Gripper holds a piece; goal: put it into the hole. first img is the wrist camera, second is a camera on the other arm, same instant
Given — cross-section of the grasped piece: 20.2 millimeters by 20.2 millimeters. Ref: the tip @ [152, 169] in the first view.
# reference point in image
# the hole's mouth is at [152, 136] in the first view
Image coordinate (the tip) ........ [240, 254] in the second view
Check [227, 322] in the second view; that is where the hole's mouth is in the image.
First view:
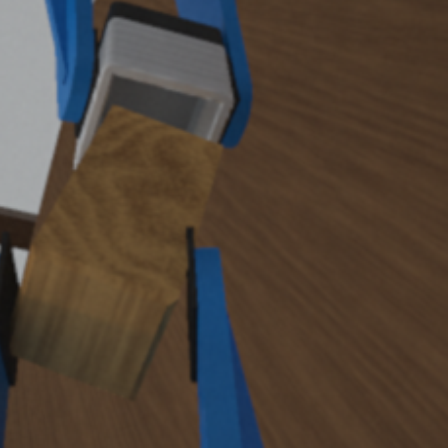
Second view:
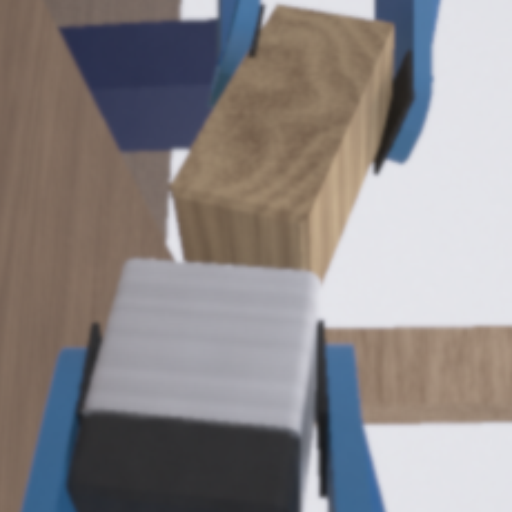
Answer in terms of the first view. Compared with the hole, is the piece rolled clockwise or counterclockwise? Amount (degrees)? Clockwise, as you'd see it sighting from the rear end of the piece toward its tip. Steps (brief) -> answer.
Across its tip, its midline runs from [104, 151] to [199, 187]
Matched to the hole, that would run from [104, 152] to [200, 187]
So it's rolled about 1° clockwise
Answer: 1° clockwise
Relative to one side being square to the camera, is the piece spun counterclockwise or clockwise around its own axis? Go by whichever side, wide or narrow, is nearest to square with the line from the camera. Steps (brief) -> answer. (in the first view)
Across its tip, its midline runs from [104, 151] to [199, 187]
Square to the camera, that would run from [105, 150] to [199, 189]
So it's rolled about 3° counterclockwise
Answer: counterclockwise
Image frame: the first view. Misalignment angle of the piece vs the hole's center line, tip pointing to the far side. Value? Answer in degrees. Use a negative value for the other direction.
3
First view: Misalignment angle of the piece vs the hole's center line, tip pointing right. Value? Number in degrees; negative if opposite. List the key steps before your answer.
Tip at [152, 169]
30 mm back along its center line: [112, 263]
If it were straight, that would be at [152, 274]
The difference has a component of 39.8 px left
At about 6.68 px/mm, that's 39.8 / 6.68 = 6.0 mm
Its rear end leans asin(6.0 / 30) = 12° that way, so its tip points right
Answer: 12
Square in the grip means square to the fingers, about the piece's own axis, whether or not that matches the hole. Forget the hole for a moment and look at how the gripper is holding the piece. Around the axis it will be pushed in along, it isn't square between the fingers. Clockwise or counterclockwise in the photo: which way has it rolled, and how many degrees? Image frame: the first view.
clockwise, 19 degrees
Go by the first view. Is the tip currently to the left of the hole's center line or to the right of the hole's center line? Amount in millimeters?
0.0 mm
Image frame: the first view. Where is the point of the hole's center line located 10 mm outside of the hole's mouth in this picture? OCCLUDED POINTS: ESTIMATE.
[152, 163]
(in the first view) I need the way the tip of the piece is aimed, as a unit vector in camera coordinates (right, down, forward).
[0.19, -0.50, 0.85]
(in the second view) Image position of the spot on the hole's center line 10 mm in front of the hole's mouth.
[238, 266]
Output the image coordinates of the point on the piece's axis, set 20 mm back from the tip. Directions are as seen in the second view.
[286, 160]
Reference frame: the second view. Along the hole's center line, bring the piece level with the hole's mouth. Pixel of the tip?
[227, 322]
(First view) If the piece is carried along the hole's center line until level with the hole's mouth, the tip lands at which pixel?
[152, 136]
